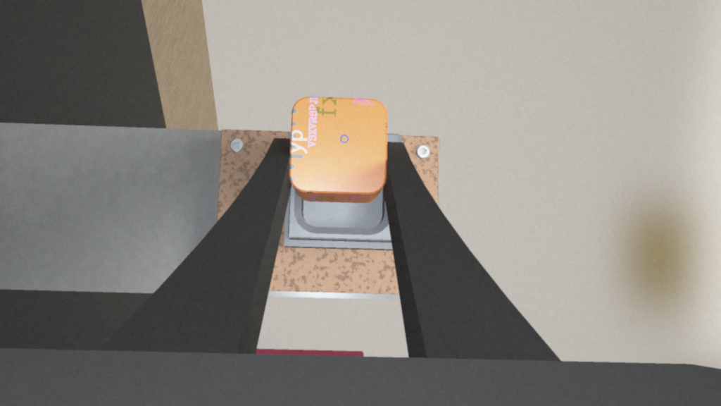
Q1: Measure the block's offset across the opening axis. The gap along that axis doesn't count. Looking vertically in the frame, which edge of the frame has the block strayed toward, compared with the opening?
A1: The top edge
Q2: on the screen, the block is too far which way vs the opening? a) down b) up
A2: b
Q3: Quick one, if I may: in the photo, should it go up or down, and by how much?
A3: Down, 5.6 mm
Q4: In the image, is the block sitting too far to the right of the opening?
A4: No
